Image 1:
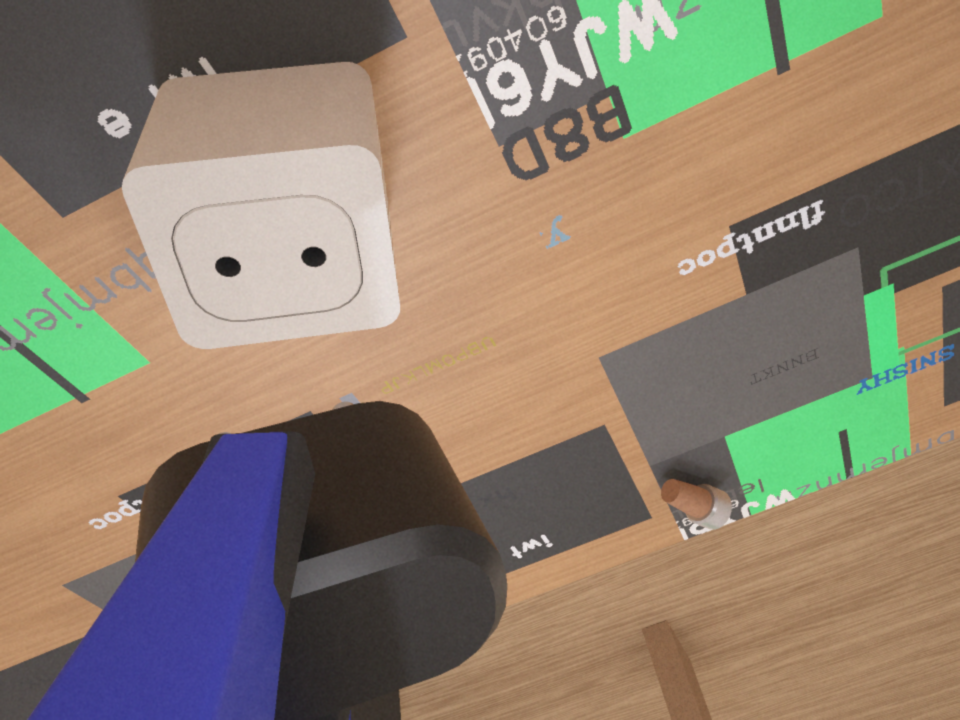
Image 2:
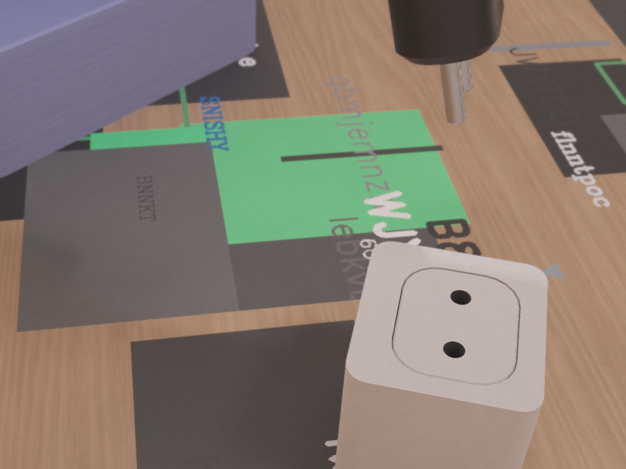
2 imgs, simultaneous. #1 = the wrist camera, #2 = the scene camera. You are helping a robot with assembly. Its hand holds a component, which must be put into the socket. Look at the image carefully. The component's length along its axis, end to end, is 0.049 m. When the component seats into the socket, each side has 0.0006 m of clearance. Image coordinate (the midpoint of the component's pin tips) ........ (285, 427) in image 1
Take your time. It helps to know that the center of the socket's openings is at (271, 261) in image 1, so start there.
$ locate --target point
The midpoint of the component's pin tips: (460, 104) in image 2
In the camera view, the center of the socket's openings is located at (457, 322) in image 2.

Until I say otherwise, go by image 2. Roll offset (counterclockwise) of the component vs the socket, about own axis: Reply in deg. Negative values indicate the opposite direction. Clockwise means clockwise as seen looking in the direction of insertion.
+0.1

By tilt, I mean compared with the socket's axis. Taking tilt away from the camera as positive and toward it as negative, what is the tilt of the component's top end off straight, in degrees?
+11.0°

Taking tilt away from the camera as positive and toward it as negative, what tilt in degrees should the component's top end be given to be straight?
-11.0°

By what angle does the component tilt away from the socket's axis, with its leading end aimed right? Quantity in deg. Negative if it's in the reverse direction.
+16.0

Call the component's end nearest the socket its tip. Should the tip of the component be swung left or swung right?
It should be swung left.

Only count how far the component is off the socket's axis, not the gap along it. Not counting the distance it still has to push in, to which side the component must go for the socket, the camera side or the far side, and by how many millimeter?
To the camera side, 7 mm.

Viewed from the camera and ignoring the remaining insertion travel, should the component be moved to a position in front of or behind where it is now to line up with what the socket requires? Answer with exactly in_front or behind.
in_front

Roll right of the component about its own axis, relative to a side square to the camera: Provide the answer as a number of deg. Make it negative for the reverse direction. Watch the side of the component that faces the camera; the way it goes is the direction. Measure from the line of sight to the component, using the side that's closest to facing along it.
-7.1

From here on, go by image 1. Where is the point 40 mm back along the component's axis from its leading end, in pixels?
(320, 591)

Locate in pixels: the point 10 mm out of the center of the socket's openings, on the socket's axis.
(268, 288)

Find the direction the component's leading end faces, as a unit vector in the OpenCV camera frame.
[-0.32, -0.40, 0.86]

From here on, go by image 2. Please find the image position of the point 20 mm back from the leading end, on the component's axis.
(450, 17)

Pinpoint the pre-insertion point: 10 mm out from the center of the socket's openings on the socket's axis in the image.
(463, 295)

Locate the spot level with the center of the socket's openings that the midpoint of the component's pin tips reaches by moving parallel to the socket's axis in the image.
(426, 297)

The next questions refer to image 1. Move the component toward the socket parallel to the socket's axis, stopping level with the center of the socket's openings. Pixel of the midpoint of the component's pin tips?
(296, 223)
